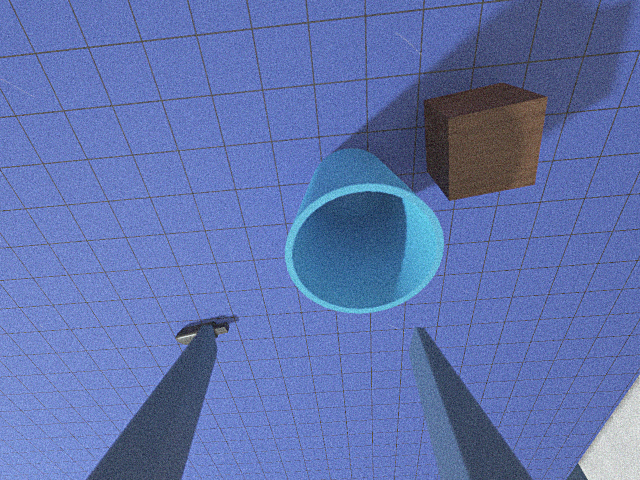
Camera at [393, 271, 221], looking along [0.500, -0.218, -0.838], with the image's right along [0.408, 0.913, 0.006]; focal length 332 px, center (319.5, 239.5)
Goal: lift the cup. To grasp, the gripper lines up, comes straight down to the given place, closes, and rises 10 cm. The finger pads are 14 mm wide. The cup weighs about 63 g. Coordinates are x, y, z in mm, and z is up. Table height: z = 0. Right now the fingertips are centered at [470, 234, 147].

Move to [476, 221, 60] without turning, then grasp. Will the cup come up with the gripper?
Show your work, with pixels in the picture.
Open fingertips: [240, 226] and [353, 228]
Their height above the table: 60 mm
Way in: clear.
The fingers overlap it by 26 mm from their tips.
Width at the pads: 7 mm
Once gripped, the pads press on it about 5° from head-on.
Weight: about 63 g
Center of mass: [355, 213], 36 mm horizontally from the middle of where it's gripped
The pads can hold that.
Answer: Yes.

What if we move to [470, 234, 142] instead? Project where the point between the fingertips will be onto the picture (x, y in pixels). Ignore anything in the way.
[313, 325]

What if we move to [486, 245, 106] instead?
[350, 279]
